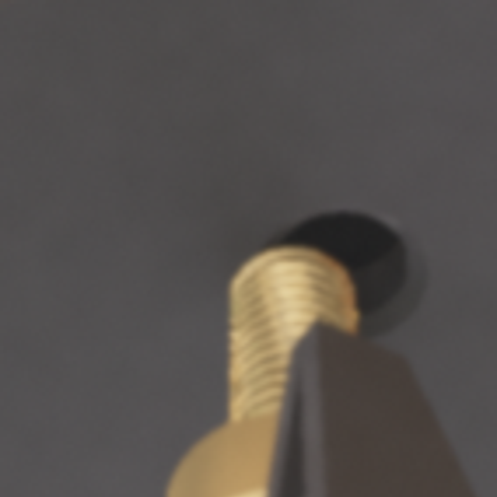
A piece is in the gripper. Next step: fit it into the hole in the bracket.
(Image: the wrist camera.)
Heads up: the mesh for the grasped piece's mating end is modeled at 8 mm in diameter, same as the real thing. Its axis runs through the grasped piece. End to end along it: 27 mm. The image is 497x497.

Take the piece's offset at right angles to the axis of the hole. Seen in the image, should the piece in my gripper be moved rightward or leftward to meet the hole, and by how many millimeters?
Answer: Rightward, 3 mm

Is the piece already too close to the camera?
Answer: No

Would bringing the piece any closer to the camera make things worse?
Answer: No
